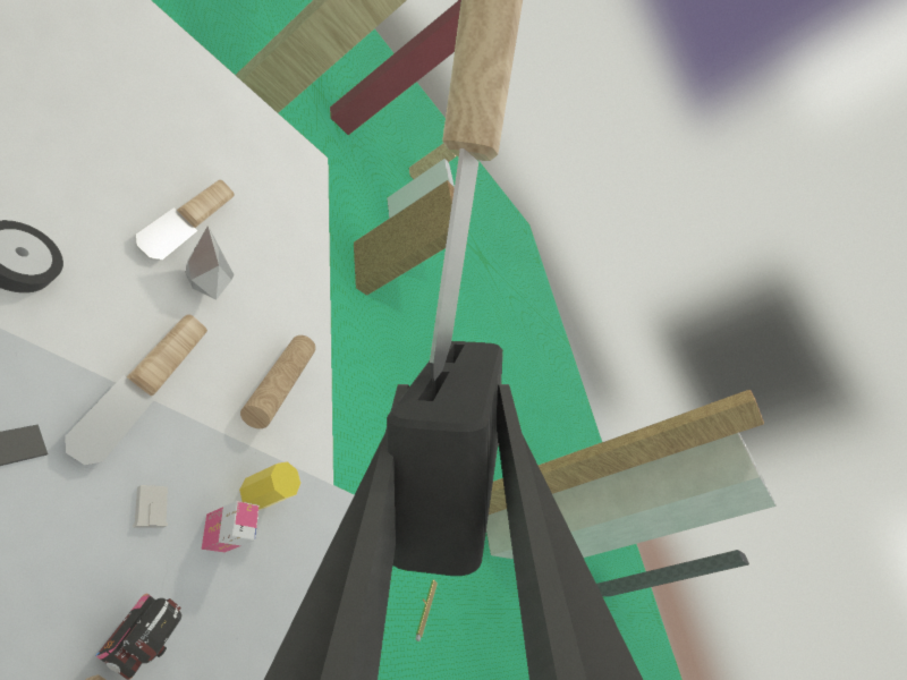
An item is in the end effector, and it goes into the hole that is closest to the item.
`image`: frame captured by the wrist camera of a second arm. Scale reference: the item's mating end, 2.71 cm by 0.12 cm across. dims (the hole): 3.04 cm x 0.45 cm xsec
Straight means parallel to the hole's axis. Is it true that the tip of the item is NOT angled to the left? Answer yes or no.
no
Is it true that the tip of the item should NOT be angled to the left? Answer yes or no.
yes
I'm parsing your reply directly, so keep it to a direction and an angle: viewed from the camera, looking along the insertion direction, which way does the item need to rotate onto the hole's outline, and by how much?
counterclockwise 2.6°
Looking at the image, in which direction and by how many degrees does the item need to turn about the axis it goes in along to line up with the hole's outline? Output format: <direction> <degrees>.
counterclockwise 2.6
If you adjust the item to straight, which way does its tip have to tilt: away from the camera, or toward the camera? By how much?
Toward the camera, 2.0 degrees
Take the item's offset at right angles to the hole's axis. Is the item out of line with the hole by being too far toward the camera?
No
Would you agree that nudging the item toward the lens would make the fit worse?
No
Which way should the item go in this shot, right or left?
It should go left.
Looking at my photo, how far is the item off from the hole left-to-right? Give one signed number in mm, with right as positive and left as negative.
+0.8 mm
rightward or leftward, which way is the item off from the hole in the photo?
rightward
